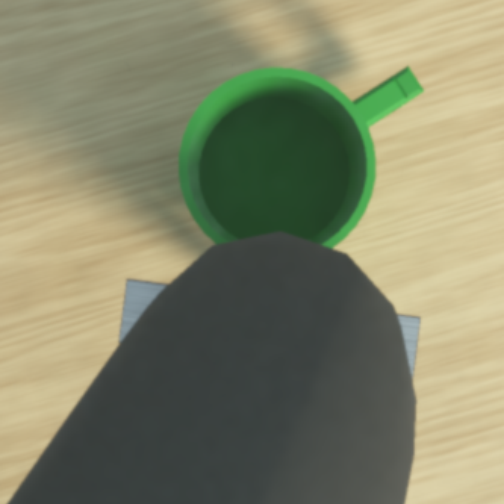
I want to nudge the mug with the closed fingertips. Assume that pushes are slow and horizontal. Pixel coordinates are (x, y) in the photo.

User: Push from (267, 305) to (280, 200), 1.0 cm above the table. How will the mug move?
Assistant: It slides along with almost no turn.
